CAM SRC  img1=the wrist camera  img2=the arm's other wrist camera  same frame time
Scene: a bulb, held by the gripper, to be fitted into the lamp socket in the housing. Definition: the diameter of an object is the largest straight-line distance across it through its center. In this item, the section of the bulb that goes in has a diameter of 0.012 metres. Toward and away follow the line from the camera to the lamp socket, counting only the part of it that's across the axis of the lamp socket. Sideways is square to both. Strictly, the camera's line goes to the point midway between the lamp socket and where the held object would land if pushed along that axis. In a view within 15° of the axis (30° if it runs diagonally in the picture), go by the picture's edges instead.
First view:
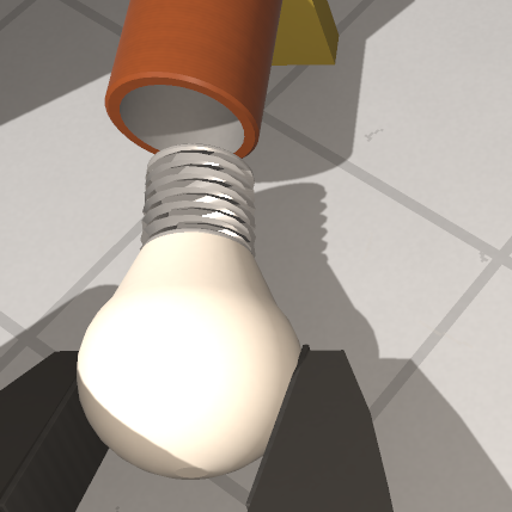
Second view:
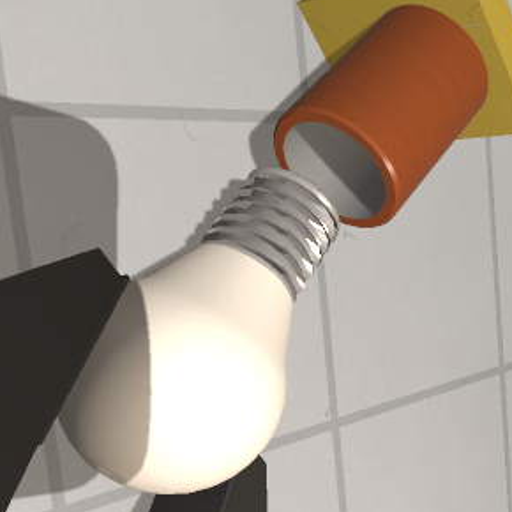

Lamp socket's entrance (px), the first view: (183, 124)
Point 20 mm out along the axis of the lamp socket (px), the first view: (150, 278)
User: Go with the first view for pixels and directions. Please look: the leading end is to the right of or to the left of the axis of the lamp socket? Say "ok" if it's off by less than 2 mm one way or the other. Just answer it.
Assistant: Right
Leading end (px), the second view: (295, 202)
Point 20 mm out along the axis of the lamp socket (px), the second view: (230, 288)
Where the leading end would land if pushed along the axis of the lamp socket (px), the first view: (206, 146)
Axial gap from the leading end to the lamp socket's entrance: 4 mm
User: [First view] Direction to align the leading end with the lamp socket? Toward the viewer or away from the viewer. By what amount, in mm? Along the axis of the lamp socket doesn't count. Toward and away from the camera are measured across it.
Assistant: Toward, 3 mm
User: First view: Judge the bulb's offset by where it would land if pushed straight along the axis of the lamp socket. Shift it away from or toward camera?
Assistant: Toward
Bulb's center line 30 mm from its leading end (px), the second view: (150, 419)
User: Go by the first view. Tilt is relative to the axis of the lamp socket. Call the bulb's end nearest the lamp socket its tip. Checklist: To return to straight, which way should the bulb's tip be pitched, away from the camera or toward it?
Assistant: The tip should be pitched 4° toward the camera.
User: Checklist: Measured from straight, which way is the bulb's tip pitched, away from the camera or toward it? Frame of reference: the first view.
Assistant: The tip is pitched 4° away from the camera.
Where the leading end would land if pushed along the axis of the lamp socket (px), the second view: (313, 182)
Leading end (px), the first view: (201, 173)
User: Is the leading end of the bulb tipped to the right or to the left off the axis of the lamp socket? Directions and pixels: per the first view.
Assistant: Left
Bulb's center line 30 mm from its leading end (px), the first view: (193, 412)
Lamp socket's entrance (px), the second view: (334, 172)
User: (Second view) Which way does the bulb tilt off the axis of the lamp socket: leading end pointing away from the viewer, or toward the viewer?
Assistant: Toward
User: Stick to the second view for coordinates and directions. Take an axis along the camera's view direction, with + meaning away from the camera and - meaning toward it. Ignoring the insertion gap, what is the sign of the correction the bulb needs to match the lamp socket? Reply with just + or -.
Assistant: -
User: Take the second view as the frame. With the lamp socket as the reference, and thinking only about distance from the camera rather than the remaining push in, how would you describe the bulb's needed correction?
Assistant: Closer to the camera
